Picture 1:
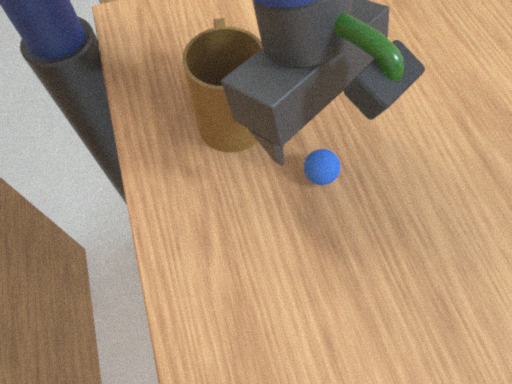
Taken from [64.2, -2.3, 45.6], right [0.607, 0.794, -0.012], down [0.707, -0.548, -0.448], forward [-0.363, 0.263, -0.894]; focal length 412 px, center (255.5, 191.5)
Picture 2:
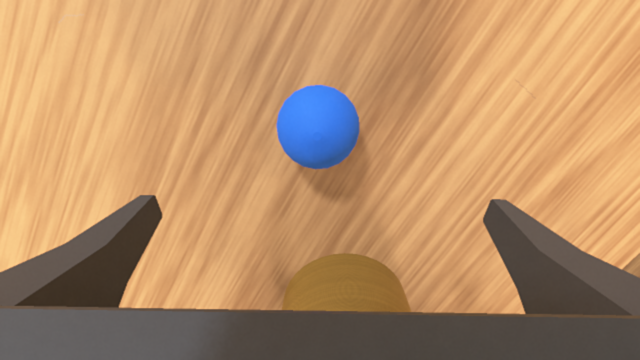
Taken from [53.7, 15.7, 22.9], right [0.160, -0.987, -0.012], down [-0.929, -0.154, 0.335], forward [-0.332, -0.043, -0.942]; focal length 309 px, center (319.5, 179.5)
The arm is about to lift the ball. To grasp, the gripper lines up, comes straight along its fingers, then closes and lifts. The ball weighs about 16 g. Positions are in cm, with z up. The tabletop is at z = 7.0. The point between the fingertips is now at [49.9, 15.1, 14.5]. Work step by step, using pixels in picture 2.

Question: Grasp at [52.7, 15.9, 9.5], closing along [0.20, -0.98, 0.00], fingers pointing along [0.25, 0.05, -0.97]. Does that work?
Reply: Open fingertips: [200, 97] and [433, 87]
Their height above the table: 2.5 cm
Way in: clear.
The fingers overlap it by 1.1 cm from their tips.
They meet a corner or a slope.
That's too steep for friction to hold.
Answer: No.
